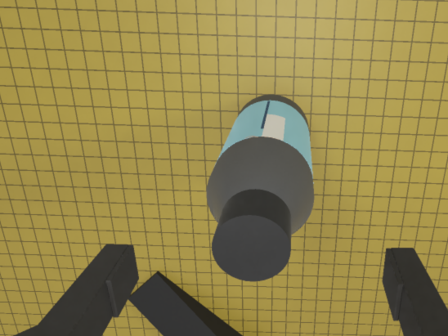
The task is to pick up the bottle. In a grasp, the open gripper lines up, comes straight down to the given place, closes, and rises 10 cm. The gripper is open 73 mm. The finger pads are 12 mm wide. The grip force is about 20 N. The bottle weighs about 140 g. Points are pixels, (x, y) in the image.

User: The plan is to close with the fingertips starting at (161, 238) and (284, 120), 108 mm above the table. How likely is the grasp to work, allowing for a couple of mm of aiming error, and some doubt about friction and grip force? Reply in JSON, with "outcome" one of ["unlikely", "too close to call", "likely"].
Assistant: {"outcome": "unlikely"}
